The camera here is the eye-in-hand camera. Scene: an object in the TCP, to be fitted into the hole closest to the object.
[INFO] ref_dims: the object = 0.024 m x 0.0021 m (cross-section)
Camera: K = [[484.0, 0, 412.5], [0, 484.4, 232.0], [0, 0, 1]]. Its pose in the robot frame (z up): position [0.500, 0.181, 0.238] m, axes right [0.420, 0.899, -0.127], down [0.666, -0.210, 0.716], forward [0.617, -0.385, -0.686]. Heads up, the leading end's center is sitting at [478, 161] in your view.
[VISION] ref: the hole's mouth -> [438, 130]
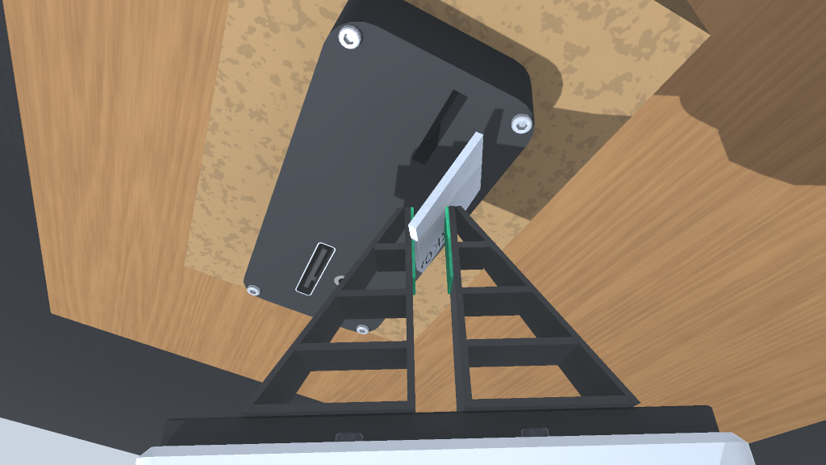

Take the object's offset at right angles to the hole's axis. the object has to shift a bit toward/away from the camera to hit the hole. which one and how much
toward, 4 mm
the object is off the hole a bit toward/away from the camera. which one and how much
away, 4 mm
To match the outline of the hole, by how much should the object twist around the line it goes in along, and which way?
Clockwise, 25°.
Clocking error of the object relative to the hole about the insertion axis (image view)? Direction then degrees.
CCW 25 deg
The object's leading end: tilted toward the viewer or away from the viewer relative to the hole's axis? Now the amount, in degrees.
17° toward
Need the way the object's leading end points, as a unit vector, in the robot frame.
[-0.04, 0.50, -0.86]
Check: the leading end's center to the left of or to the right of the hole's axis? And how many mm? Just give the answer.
12 mm right
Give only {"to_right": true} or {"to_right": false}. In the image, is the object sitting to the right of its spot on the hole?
{"to_right": true}
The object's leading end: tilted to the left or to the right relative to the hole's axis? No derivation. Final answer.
Right
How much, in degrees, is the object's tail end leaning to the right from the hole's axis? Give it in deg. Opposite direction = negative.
-25
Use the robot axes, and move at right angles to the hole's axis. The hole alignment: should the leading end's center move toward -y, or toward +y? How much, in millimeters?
9 mm -y
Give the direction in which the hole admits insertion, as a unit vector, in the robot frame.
[0.00, 0.00, -1.00]
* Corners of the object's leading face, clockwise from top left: [476, 131], [483, 134], [480, 188], [474, 185]
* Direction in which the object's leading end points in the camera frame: [0.54, -0.75, 0.37]
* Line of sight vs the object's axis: 57°
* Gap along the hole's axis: 8 mm
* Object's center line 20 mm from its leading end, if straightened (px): [476, 212]
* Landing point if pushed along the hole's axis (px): [479, 144]
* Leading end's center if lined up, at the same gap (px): [435, 147]
